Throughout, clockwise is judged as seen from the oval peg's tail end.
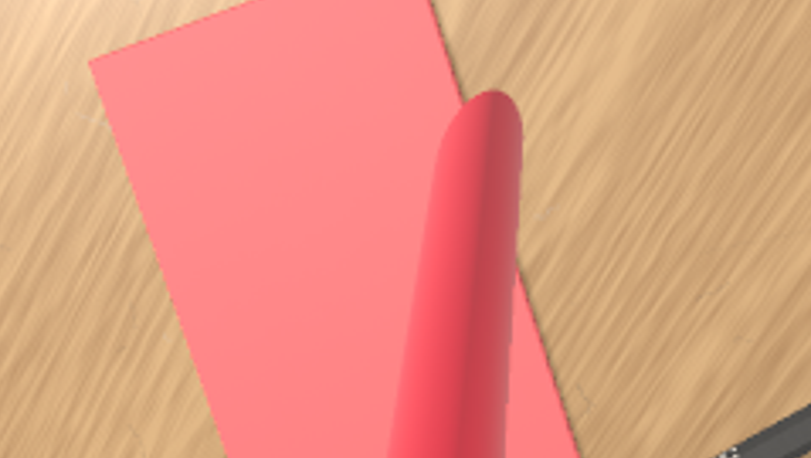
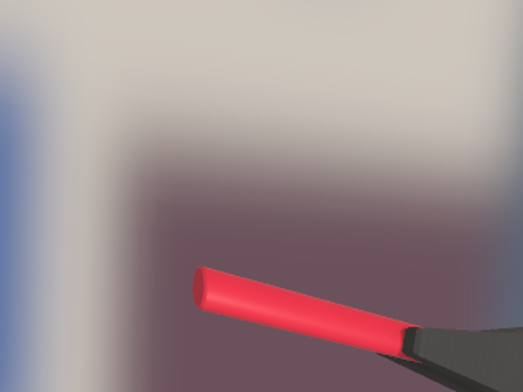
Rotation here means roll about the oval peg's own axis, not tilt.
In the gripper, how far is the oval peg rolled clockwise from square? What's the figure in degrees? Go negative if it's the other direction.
21
